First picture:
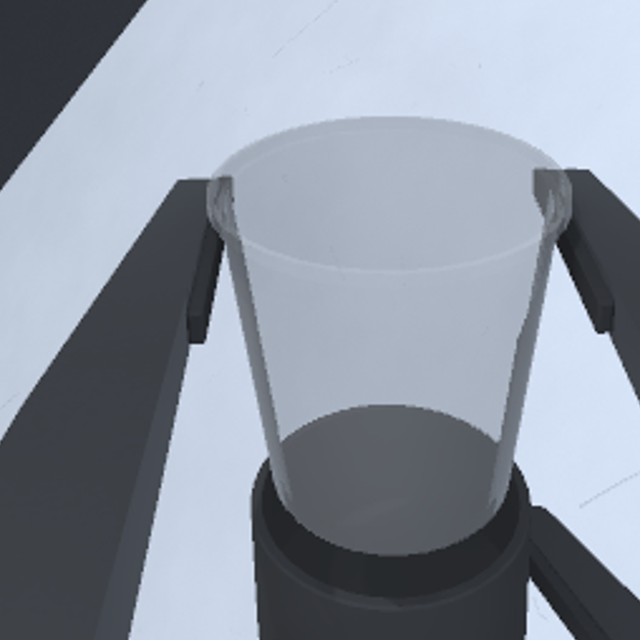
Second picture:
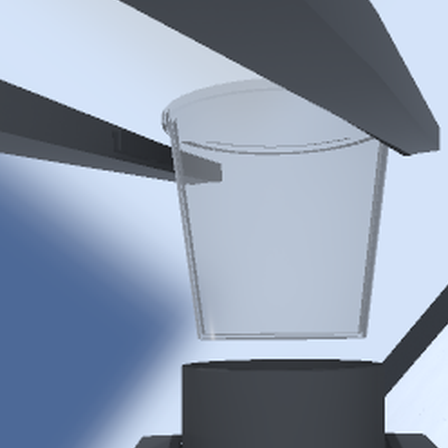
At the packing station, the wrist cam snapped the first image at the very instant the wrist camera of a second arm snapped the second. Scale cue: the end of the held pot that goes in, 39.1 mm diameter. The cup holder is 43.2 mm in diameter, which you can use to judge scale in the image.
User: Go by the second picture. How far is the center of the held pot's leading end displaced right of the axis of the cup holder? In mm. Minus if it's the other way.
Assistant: 0
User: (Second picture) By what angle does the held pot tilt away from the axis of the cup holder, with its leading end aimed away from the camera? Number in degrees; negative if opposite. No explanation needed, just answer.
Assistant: 0
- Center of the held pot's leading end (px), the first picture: (390, 463)
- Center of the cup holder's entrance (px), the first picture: (389, 492)
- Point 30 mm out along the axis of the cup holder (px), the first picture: (388, 336)
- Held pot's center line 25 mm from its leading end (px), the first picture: (389, 331)
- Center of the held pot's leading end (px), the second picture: (281, 338)
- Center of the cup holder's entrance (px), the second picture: (281, 363)
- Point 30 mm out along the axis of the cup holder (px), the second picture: (280, 234)
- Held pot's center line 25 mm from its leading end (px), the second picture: (280, 230)
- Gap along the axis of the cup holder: 6 mm
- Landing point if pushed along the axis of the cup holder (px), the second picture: (281, 363)
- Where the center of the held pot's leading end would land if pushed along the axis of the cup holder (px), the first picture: (390, 492)
